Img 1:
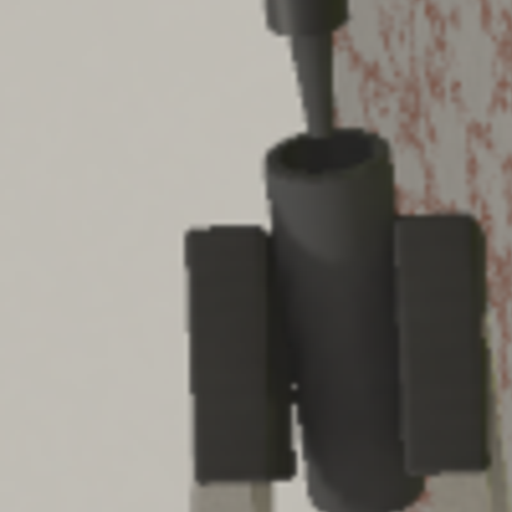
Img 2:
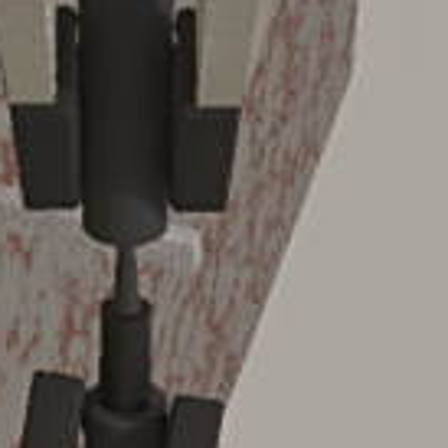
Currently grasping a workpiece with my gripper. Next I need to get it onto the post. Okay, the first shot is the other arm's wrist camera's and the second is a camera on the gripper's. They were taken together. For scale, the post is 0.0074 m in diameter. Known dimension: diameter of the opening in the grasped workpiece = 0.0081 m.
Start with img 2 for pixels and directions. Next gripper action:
It's lined up and straight, so slide it straight on.
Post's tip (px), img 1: (322,133)
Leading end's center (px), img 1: (326,152)
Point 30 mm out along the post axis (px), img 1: (359,444)
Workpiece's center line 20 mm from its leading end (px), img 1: (351,362)
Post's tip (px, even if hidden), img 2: (126,240)
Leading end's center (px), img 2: (125,226)
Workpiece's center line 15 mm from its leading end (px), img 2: (125,111)
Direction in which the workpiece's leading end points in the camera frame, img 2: [-0.03, 0.75, 0.66]
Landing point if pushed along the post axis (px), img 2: (124,239)
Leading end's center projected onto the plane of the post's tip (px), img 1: (324,132)
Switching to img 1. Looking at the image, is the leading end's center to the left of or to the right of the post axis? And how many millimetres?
Right, 0.2 mm
